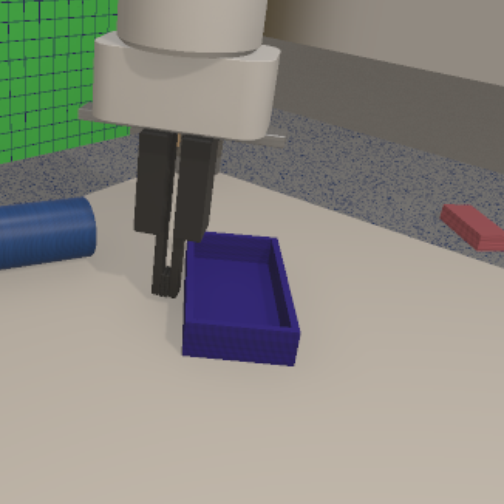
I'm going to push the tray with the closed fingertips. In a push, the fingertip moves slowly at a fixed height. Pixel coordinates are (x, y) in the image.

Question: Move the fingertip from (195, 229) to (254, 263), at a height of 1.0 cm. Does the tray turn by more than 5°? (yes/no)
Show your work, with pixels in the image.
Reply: In the image, it goes mostly right.
The center of mass is at (234, 294). Projected to the push's height, it's at (234, 289).
The push's line passes above the center of mass.
Pushing right, above the center of mass, turns it clockwise.
Answer: yes
